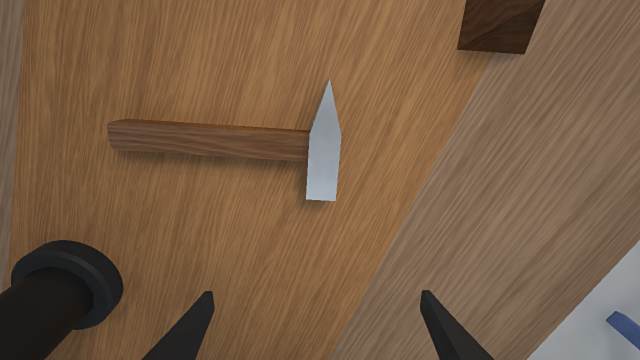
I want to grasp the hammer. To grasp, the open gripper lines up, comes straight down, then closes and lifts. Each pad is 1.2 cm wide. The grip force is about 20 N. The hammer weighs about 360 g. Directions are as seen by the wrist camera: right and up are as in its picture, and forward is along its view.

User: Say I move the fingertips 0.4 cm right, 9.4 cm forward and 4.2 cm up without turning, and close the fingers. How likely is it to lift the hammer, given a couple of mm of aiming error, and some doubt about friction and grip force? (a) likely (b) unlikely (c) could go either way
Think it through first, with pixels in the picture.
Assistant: Open fingertips: (261, 198) and (386, 198)
Their height above the table: 2.9 cm
Way in: clear.
Between the pads: nothing. They close 0.5 cm short of it.
Answer: b

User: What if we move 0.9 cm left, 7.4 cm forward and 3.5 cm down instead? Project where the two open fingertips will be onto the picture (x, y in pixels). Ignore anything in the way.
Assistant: (237, 308) and (374, 307)

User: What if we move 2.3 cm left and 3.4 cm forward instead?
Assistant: (195, 276) and (362, 276)

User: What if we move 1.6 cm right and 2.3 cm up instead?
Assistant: (246, 250) and (453, 249)

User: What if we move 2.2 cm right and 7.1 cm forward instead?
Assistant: (280, 259) and (418, 259)

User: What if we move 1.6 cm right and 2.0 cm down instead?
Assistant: (246, 341) and (453, 340)

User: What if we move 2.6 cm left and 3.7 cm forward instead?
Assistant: (191, 275) and (357, 274)

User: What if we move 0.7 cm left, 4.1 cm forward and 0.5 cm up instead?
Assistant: (226, 264) and (387, 264)

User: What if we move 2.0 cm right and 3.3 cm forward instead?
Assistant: (268, 277) and (436, 276)
